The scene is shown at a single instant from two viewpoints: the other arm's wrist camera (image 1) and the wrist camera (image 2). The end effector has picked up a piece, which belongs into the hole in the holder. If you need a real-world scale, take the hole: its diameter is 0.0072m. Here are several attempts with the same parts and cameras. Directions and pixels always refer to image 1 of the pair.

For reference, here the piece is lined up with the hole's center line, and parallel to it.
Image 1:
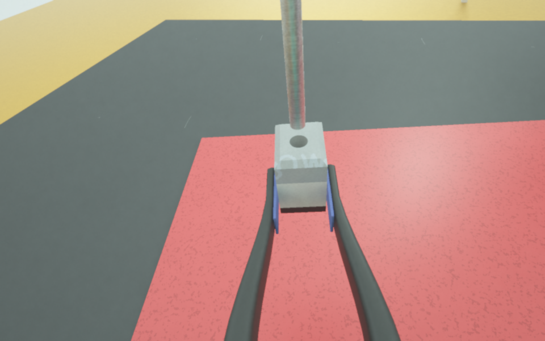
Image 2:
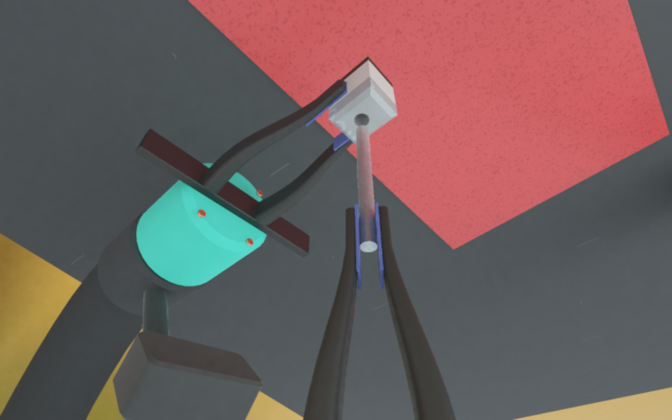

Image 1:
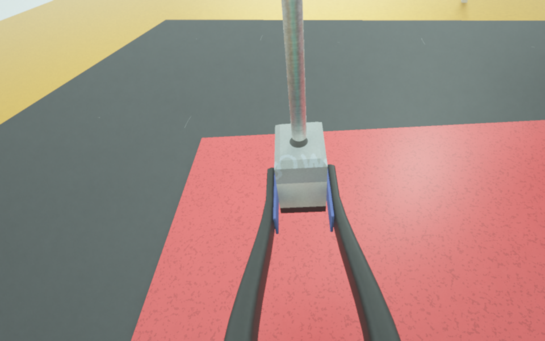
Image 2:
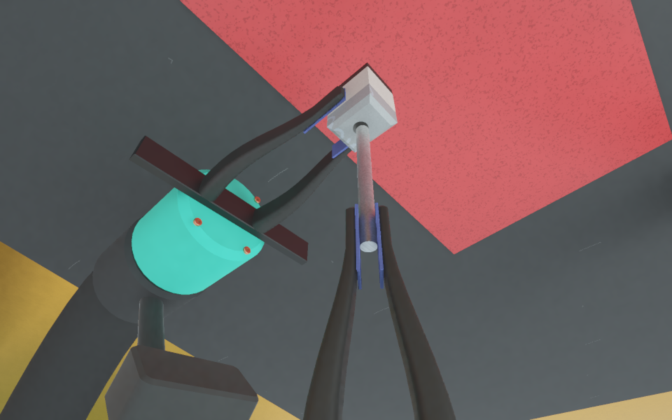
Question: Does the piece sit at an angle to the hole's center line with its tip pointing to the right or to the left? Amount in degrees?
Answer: 0°

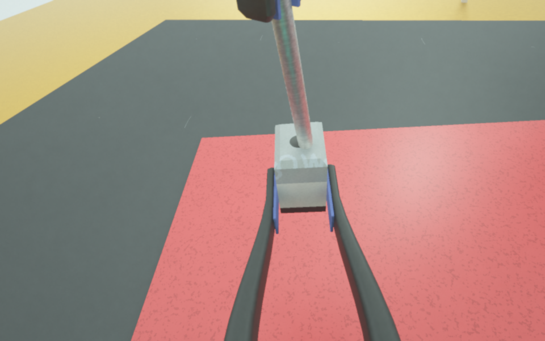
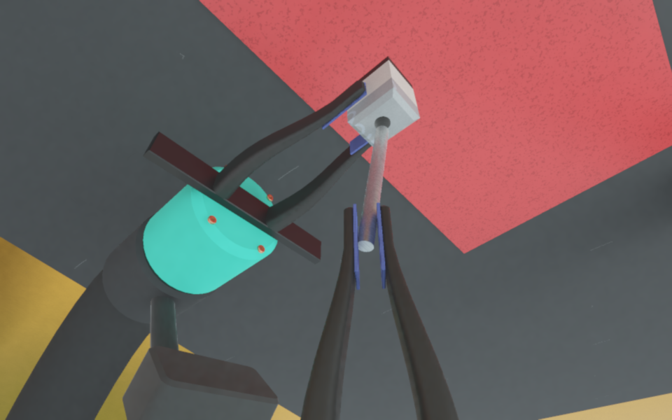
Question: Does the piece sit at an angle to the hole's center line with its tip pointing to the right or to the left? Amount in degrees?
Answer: 6° right

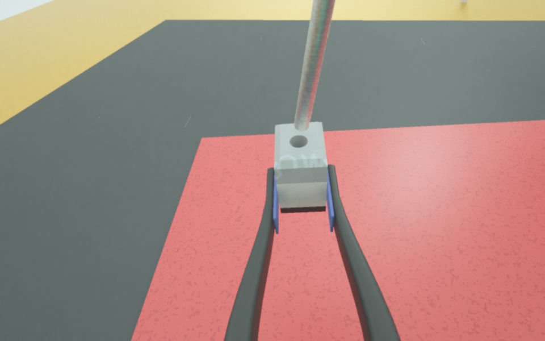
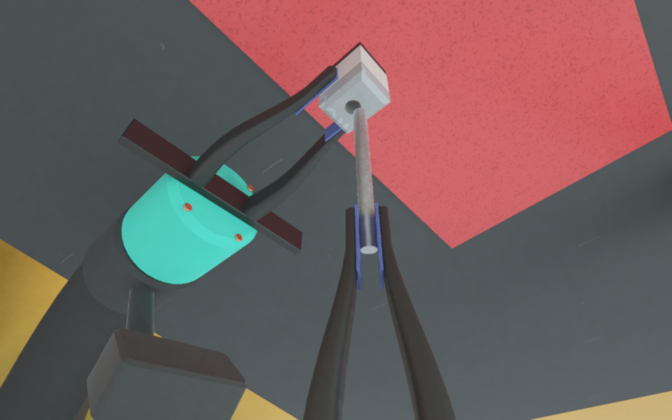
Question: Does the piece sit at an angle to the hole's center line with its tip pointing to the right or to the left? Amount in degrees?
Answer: 9° left
